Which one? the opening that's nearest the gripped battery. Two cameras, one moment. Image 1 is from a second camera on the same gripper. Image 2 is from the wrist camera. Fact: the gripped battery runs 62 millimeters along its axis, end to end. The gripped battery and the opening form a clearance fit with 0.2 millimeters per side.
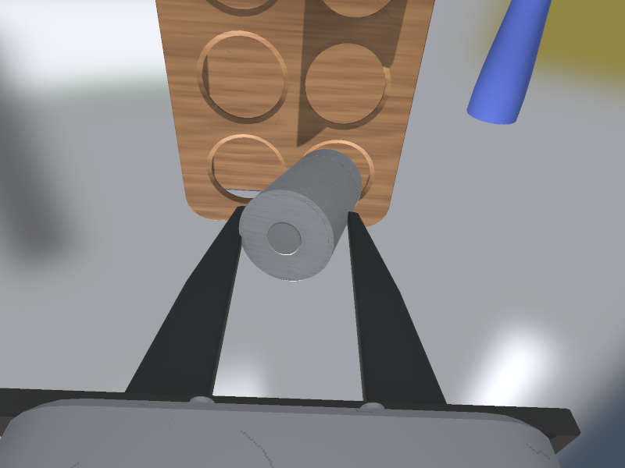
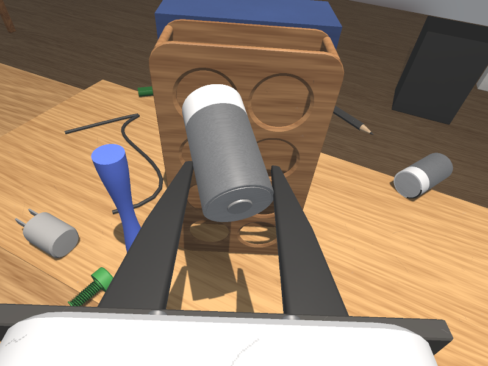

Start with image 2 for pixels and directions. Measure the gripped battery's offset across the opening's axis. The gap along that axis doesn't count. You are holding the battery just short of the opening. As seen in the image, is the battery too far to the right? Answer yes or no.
Yes
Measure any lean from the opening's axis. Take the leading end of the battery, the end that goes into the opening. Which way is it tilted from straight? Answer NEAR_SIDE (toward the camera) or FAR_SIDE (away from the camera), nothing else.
NEAR_SIDE
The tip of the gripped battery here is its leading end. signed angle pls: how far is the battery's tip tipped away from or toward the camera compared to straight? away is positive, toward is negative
-10°
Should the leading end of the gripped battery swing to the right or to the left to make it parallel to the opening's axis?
right
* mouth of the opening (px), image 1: (335, 176)
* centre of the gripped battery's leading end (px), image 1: (326, 184)
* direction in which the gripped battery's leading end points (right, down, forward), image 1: [0.26, -0.40, 0.88]
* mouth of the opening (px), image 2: (205, 99)
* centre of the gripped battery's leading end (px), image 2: (212, 107)
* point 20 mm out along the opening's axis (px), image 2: (201, 120)
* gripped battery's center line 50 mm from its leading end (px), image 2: (233, 184)
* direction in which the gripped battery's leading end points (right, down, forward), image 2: [-0.25, -0.83, 0.50]
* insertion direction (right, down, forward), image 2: [0.01, -0.71, 0.70]
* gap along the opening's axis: 7.9 mm
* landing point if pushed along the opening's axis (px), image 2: (213, 100)
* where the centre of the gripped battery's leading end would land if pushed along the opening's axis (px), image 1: (326, 175)
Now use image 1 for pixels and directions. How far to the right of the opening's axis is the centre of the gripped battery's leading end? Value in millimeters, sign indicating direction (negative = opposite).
-4.3
